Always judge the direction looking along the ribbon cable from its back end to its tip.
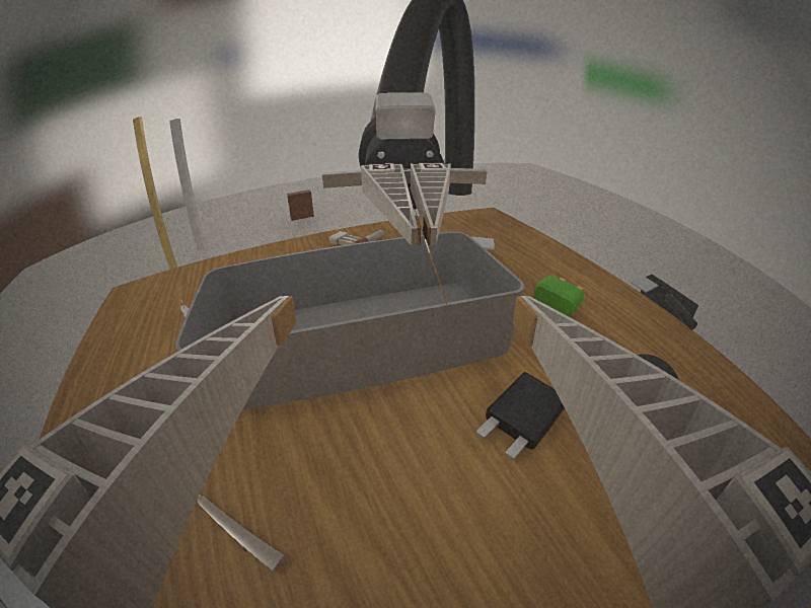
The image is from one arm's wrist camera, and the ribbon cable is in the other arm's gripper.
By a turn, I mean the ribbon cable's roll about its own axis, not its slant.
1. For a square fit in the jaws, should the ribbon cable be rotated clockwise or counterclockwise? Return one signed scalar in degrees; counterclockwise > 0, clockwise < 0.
18
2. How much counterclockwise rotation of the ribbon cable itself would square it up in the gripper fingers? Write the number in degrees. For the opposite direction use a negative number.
18
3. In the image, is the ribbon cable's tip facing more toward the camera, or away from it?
toward
